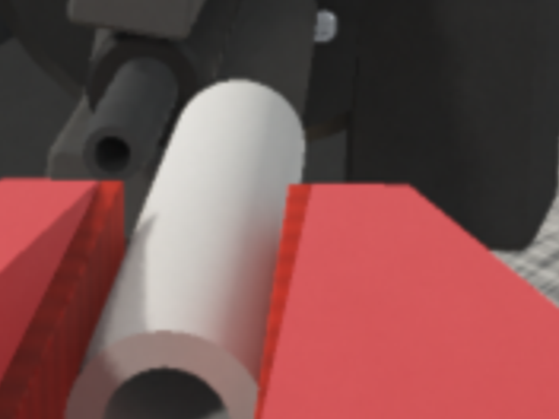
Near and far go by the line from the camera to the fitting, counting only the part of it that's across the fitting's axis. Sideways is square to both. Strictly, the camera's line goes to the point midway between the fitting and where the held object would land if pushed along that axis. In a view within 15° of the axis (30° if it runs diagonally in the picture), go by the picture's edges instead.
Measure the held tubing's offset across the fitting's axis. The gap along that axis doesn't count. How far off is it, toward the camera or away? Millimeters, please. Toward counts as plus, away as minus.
+4 mm

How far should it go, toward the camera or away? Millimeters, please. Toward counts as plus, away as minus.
-4 mm

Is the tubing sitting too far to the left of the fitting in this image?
No
